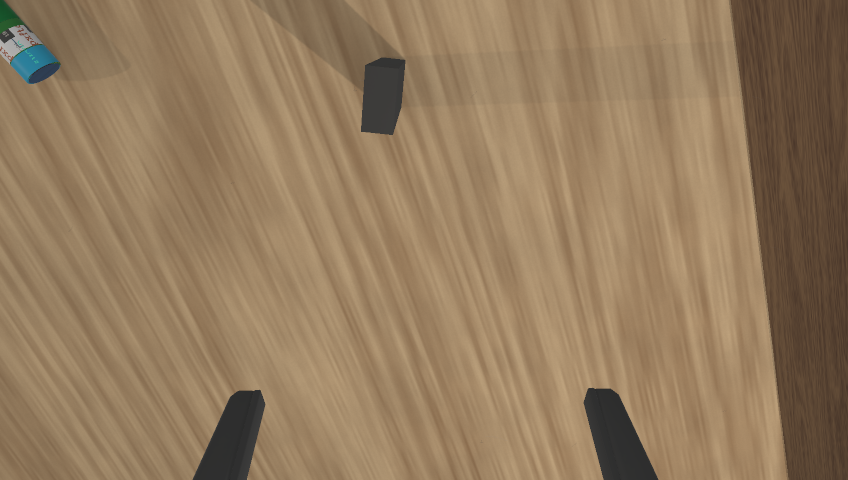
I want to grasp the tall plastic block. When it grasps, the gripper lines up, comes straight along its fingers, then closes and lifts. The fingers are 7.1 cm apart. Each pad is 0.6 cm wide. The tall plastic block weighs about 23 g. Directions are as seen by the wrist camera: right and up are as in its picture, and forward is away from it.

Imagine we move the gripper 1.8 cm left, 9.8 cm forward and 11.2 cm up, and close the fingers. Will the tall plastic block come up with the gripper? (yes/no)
yes

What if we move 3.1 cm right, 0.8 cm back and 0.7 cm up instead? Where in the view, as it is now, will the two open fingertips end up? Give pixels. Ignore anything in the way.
(404, 371) and (747, 369)

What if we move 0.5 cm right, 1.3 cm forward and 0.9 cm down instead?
(300, 418) and (590, 416)

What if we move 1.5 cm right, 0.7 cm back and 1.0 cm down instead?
(327, 456) and (670, 454)

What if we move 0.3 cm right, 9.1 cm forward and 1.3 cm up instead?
(341, 295) and (524, 294)
